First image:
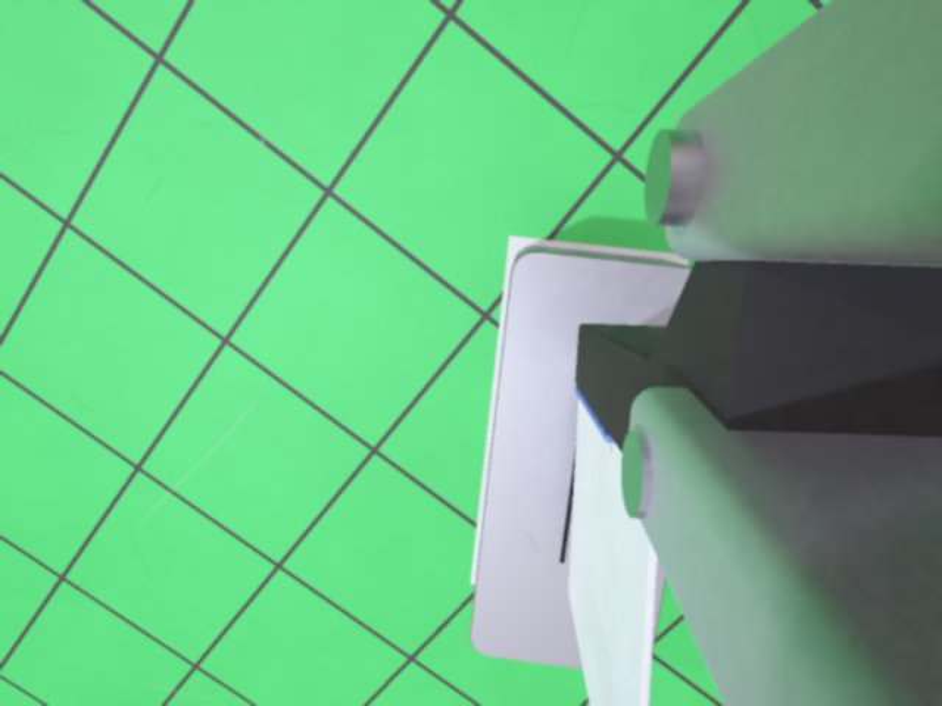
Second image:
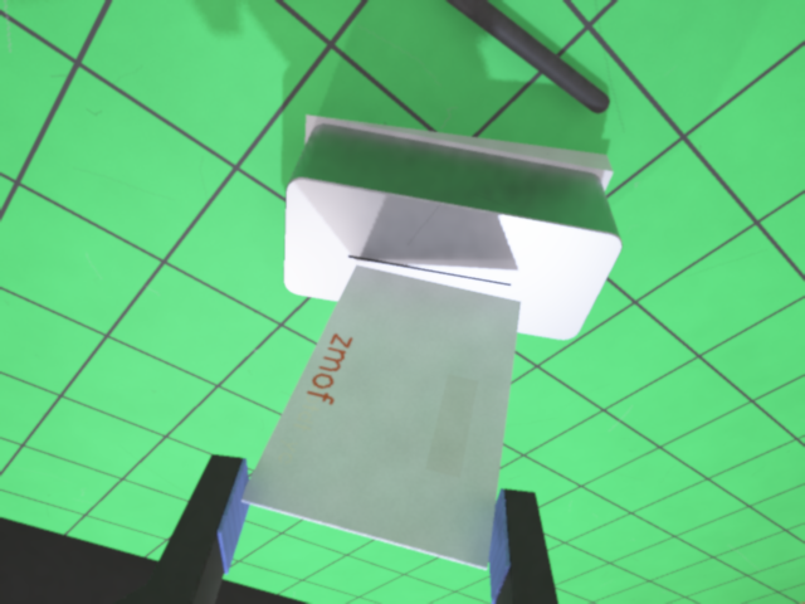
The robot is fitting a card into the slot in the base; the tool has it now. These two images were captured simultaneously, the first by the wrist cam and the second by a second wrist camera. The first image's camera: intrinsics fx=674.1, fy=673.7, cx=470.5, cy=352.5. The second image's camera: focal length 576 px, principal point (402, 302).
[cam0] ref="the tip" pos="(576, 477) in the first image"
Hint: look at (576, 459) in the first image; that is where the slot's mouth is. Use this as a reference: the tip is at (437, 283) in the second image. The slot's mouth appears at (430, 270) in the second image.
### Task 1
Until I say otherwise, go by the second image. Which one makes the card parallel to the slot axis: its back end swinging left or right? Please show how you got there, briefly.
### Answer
Tip at (437, 283)
50 mm back along its center line: (400, 402)
If it were straight, that would be at (430, 408)
The difference has a component of 29.8 px left
At about 3.92 px/mm, that's 29.8 / 3.92 = 7.6 mm
Its back end leans asin(7.6 / 50) = 9° that way, so its tip points right
So: Right
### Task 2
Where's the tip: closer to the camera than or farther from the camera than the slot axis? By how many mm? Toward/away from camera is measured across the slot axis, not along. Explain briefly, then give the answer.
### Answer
The second image: tip at (437, 283), slot at (430, 270)
The first image: tip at (576, 477), slot at (576, 459)
Let g be the gap along the axis, d the offset away from the second image's camera, and s the offset to the right in the second image
s ≈ 2.6 mm
In the second image it looks 3.8 mm out along the axis: 0.62 g + 0.78 d - 0.01 s = 3.8
In the first image it looks -1.0 mm across the axis (right is positive): -0.98 d - 0.2 s = -1.0
Solving: g = 5.6 mm, d = 0.5 mm
So: Farther, 0.5 mm
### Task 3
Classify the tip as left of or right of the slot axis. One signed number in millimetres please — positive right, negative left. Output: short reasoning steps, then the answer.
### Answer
Tip at (437, 283), slot at (430, 270)
Gap along the axis ≈ 5.5 mm
Pushed straight in, it lands at (438, 272)
Its miss has a component of 8.0 px right
Scale that way ≈ 3.07 px/mm
Offset = 8.0 / 3.07 = 2.6 mm
So: 2.6
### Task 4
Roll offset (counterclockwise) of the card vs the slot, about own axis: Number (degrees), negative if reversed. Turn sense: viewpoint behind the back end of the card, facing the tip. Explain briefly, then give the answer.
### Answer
Across its tip, its midline runs from (360, 266) to (516, 300)
Matched to the slot, that would run from (360, 261) to (515, 304)
So it's rolled about 4° counterclockwise
So: 4
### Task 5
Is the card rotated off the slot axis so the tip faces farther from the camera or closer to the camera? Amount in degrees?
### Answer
Farther, 1 degree
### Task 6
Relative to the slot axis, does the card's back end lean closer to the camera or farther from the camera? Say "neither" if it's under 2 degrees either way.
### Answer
neither
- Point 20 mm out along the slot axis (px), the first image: (583, 491)
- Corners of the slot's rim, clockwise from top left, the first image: (588, 351), (594, 352), (565, 559), (559, 558)
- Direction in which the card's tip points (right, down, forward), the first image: [0.07, -0.04, 1.00]
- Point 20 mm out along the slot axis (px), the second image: (426, 312)
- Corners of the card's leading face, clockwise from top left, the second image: (360, 264), (517, 299), (516, 301), (360, 267)
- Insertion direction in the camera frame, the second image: [0.08, -0.66, 0.75]
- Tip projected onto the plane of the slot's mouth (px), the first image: (574, 469)
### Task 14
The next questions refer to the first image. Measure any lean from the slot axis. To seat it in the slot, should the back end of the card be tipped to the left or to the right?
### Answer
left
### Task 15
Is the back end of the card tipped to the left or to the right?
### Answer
right
